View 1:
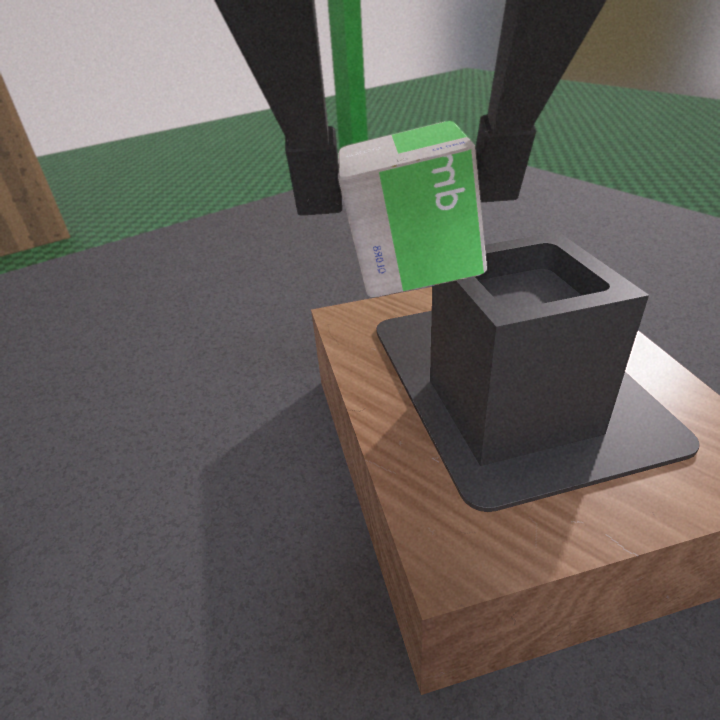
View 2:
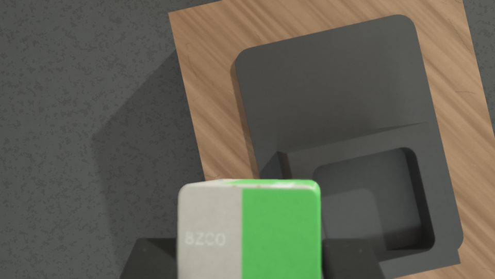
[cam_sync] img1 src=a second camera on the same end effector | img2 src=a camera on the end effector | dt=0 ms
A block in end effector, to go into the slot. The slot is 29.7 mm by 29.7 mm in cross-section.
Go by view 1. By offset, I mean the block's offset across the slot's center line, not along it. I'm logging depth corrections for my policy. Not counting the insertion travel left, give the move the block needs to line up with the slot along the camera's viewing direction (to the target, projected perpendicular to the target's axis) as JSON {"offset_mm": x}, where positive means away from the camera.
{"offset_mm": 12.8}

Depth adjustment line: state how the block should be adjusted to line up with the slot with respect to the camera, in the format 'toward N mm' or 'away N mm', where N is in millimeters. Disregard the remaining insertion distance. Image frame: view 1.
away 12.8 mm

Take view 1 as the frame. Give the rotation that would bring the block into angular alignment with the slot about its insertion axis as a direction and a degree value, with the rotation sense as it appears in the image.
anticlockwise 12.7 deg

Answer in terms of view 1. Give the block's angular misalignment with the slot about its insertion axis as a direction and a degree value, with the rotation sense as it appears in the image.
clockwise 12.7 deg

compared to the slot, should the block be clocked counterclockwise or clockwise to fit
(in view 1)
counterclockwise

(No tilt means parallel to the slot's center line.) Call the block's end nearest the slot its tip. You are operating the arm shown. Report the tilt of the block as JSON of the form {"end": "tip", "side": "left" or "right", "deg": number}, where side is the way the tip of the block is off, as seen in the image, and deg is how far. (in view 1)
{"end": "tip", "side": "right", "deg": 9.7}

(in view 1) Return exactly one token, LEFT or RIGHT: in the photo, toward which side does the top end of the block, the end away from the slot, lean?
LEFT

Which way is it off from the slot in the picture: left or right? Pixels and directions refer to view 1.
Left

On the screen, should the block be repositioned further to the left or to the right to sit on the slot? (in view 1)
It should be repositioned further to the right.

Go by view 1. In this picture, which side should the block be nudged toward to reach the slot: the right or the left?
It should be nudged toward the right.
